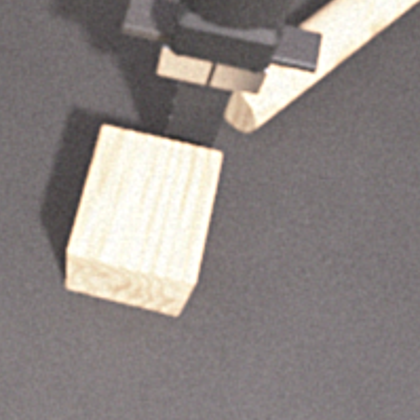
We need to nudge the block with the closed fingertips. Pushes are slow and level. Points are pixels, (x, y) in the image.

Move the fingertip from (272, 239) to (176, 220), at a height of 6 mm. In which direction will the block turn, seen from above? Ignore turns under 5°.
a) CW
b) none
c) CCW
c
